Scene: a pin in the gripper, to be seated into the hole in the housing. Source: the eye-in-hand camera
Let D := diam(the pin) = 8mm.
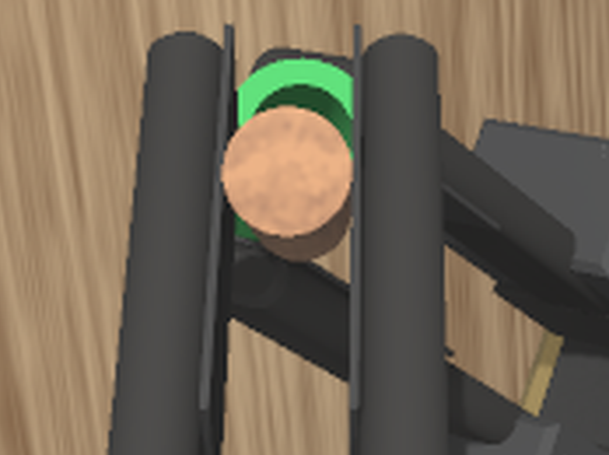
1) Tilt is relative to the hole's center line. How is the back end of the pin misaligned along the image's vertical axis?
Tilted down

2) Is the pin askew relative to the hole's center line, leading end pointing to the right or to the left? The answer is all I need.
Right

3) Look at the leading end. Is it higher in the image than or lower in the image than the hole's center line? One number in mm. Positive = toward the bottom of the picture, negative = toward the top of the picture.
6.9
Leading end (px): [301, 211]
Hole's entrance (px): [301, 135]
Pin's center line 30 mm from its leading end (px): [290, 180]
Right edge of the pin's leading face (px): [351, 212]
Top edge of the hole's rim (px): [302, 84]
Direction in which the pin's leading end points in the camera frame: [-0.06, 0.17, 0.98]

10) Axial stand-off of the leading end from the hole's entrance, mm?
Can't tell exactly when looking along the axis: roughly 0 to 9 mm. A side view would help.
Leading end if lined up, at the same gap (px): [307, 126]
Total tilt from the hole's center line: 10°
